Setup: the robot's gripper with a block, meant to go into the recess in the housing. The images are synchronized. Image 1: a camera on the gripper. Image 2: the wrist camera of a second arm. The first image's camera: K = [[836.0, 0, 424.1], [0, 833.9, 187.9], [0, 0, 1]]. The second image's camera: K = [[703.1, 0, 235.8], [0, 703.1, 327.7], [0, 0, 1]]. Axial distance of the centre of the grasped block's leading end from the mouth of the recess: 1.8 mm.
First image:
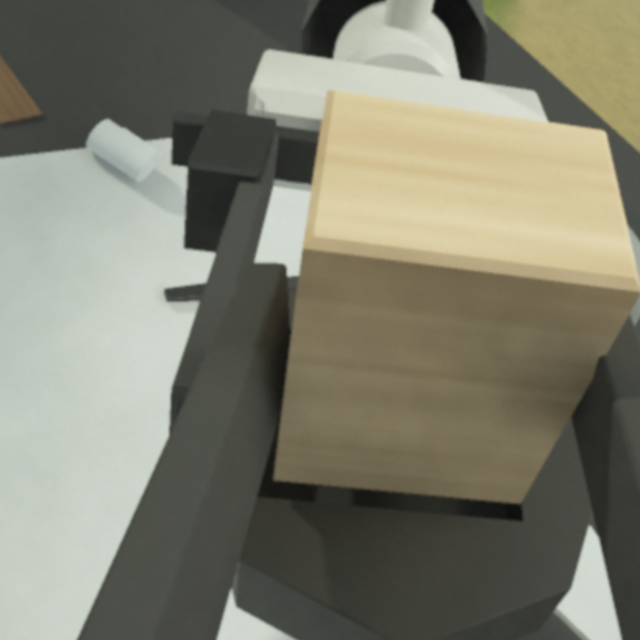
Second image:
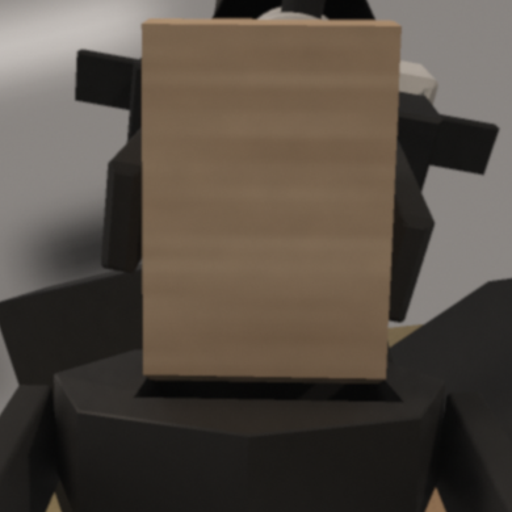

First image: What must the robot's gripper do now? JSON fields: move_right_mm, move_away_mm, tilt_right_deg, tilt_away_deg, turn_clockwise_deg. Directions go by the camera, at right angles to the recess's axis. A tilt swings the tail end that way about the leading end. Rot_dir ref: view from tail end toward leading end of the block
{"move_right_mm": -0.7, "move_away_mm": 0.2, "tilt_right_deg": 0, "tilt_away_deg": 0, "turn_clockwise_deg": 0}
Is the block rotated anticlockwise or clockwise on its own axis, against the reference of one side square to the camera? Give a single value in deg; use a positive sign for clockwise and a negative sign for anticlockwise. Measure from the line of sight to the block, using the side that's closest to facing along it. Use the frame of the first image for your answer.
-13.4
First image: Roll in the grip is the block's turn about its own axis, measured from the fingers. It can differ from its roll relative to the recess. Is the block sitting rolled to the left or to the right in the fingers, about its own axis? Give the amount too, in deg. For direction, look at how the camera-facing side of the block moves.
0.8° right
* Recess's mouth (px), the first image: (394, 418)
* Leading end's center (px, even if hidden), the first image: (400, 414)
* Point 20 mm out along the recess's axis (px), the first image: (418, 338)
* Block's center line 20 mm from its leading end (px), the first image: (425, 333)
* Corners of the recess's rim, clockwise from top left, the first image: (281, 327), (510, 353), (523, 521), (253, 496)
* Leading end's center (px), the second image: (262, 365)
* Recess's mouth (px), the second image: (266, 377)
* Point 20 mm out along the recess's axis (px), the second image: (268, 249)
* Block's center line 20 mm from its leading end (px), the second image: (264, 236)
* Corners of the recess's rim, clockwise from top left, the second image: (159, 358), (369, 362), (404, 402), (133, 397)
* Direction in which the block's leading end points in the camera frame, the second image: [-0.01, 0.99, 0.14]
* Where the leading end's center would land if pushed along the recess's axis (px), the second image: (262, 377)
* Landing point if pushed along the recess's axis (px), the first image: (398, 421)
